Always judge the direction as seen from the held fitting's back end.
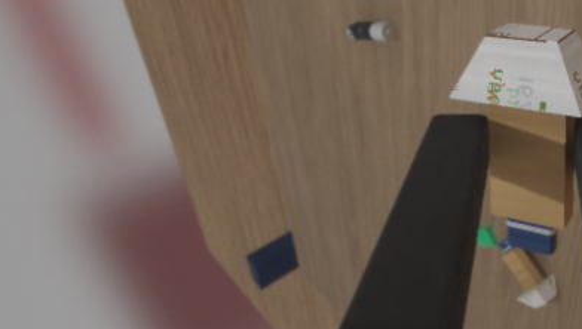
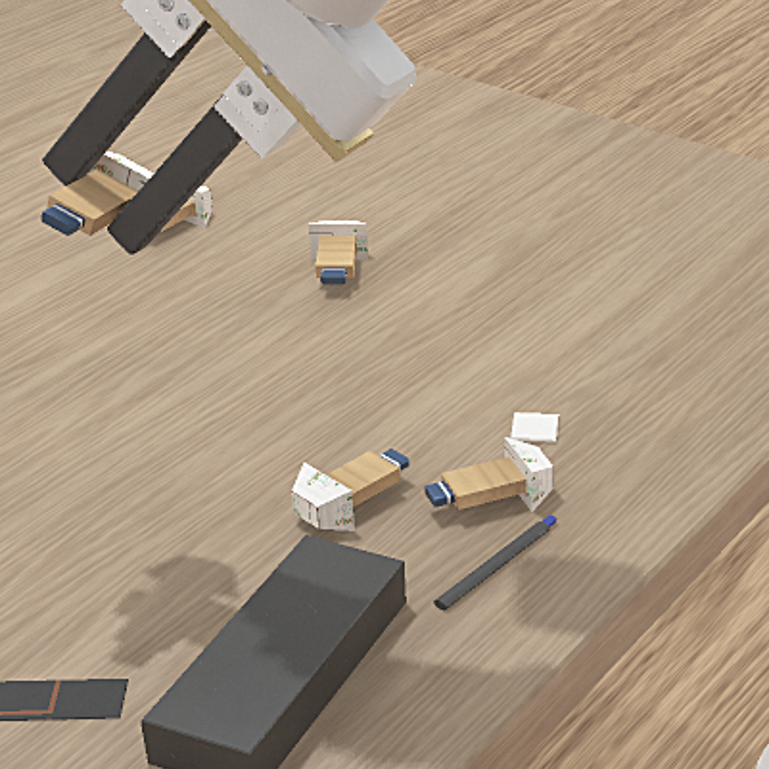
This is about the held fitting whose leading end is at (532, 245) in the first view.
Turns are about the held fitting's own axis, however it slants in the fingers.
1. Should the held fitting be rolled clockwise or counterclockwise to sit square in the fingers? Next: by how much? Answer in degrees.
22° counterclockwise
